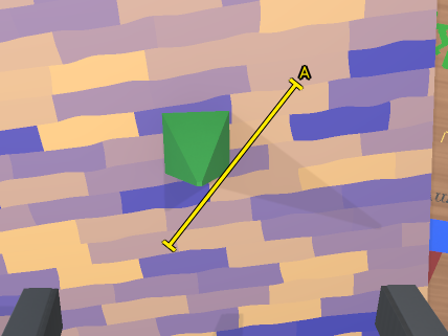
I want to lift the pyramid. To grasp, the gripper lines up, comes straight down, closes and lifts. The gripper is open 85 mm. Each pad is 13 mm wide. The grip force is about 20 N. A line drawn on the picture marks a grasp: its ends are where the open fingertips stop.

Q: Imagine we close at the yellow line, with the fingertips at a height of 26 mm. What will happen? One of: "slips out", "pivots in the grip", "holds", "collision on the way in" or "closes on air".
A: slips out
